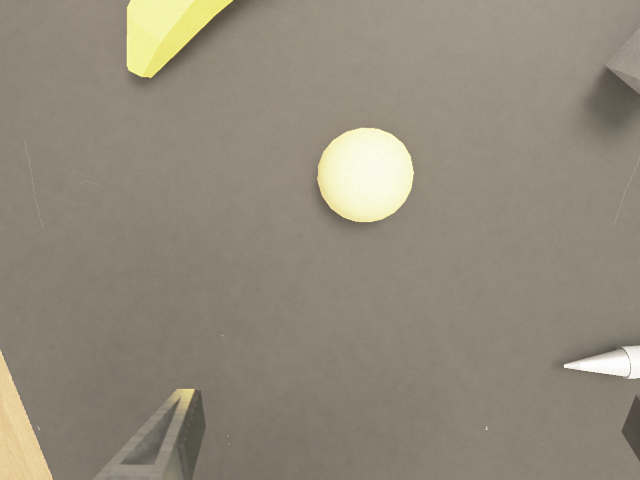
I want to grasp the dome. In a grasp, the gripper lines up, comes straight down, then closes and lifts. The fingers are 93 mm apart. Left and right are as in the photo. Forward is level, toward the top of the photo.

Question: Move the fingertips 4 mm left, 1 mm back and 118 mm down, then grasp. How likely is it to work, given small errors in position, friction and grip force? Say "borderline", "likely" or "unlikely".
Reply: borderline

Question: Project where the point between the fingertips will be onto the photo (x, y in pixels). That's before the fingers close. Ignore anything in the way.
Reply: [365, 197]

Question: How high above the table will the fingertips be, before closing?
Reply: 15 mm
